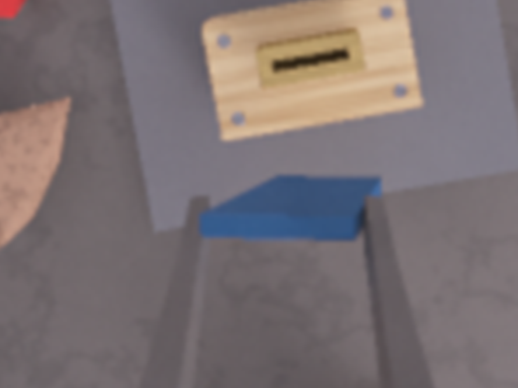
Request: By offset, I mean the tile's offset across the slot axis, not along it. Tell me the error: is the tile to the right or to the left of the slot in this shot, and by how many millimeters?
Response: To the right, 4.1 millimeters
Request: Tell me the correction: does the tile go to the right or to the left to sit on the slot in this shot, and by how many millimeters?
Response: To the left, 4.1 millimeters
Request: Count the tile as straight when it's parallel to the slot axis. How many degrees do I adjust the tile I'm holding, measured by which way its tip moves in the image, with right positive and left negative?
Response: -6.7°
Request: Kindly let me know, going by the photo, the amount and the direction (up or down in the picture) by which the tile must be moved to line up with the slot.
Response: Up, 16.2 mm
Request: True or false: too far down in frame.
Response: True
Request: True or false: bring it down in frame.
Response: False
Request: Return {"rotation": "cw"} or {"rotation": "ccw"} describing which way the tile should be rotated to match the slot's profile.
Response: {"rotation": "ccw"}
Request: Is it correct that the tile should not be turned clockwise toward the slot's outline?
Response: Yes
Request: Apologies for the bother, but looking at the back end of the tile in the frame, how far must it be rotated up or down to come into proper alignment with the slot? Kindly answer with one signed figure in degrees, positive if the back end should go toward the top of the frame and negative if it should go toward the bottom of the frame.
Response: -8.3°
